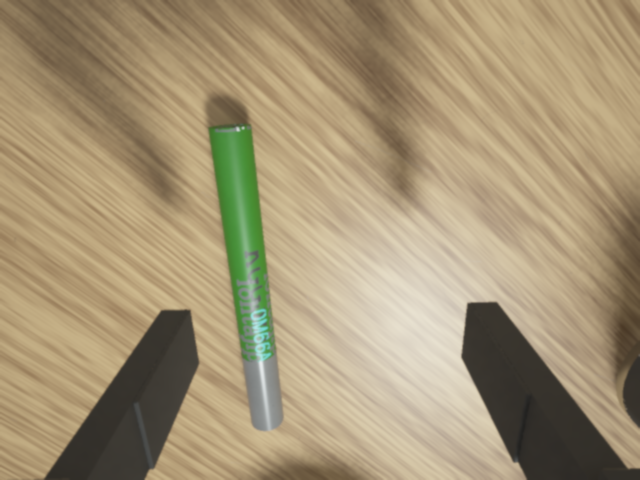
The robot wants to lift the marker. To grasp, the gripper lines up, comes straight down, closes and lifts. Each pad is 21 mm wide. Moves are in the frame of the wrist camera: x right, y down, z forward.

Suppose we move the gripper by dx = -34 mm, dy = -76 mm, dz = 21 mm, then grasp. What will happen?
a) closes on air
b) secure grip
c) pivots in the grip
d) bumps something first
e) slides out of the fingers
b

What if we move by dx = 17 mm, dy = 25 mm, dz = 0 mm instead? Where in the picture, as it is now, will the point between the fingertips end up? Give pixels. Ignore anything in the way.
(380, 412)

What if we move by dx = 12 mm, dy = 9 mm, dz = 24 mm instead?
(359, 342)

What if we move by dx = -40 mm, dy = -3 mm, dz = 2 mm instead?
(206, 322)

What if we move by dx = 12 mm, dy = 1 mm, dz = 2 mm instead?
(364, 336)
